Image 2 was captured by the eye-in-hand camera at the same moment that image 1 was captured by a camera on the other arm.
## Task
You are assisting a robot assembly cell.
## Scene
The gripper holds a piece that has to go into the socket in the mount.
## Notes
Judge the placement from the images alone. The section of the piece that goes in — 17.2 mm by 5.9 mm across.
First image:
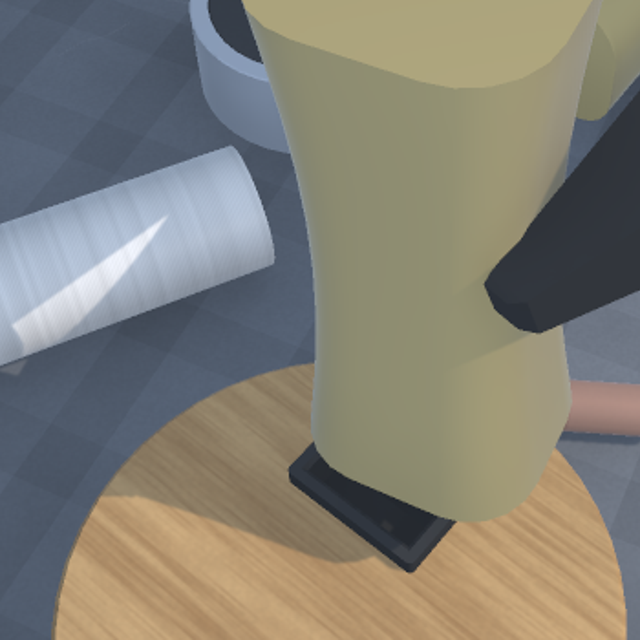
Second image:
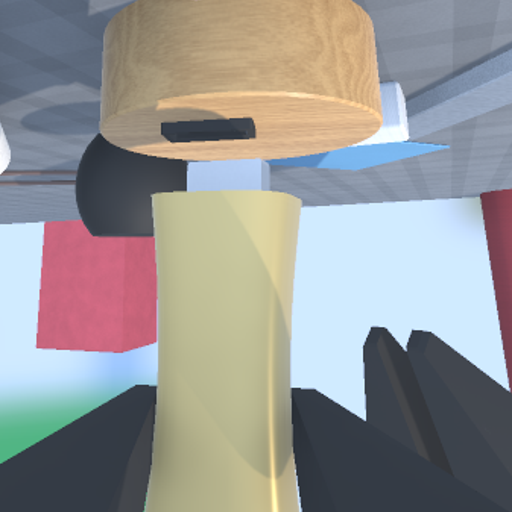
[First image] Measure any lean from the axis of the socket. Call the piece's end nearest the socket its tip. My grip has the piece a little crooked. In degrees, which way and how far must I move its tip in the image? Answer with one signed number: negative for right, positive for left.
1.6°
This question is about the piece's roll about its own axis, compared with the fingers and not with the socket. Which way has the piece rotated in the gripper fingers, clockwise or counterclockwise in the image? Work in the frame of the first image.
Counterclockwise
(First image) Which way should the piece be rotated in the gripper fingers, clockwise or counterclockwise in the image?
Clockwise
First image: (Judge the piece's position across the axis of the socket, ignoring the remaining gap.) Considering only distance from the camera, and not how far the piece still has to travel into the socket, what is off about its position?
It is too far from the camera
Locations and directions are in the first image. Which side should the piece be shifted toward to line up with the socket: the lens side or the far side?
the lens side
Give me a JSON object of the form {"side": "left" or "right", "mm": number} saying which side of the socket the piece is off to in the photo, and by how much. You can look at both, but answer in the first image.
{"side": "right", "mm": 9.4}
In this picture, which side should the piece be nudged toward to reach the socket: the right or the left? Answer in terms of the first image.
It should be nudged toward the left.
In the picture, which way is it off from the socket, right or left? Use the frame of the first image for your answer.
right
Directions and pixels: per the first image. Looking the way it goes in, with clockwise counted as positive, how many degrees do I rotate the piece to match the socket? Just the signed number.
+13.0
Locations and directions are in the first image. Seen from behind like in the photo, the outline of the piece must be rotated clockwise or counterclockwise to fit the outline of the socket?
clockwise
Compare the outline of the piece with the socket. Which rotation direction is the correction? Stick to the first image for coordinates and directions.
Clockwise
